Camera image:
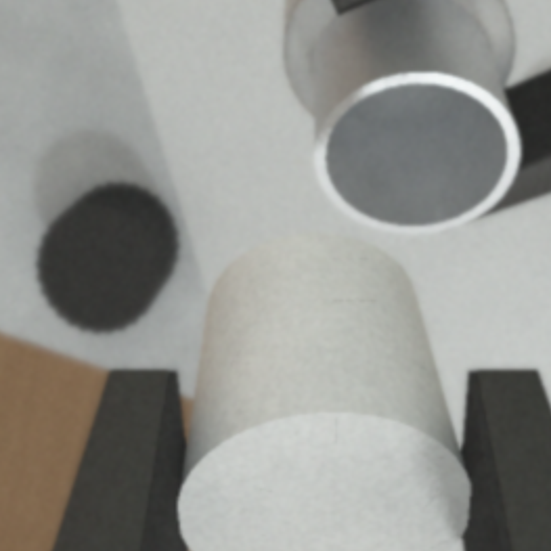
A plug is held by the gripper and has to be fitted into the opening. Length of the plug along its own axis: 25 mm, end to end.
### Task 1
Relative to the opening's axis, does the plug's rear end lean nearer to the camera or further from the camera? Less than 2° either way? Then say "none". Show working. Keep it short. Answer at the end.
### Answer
Leading end at (312, 312)
20 mm back along its center line: (322, 465)
If it were straight, that would be at (313, 466)
The difference has a component of 0.6 px nearer to the camera
At about 5.91 px/mm, that's 0.6 / 5.91 = 0.1 mm
Its rear end leans asin(0.1 / 20) = 0° that way
Answer: none
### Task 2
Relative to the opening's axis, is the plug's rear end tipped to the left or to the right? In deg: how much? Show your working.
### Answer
Leading end at (312, 312)
20 mm back along its center line: (322, 465)
If it were straight, that would be at (313, 466)
The difference has a component of 9.0 px to the right
At about 9.11 px/mm, that's 9.0 / 9.11 = 1.0 mm
Its rear end leans asin(1.0 / 20) = 3° that way, so its leading end points to the left
Answer: right, 3°
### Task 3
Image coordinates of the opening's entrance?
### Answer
(416, 157)
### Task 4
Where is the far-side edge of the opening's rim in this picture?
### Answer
(420, 226)
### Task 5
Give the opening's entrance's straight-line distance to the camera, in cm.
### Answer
14.7 cm
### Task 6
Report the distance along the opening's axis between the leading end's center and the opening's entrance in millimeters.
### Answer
29.7 mm
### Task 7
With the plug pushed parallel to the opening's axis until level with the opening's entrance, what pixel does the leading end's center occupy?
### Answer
(311, 158)
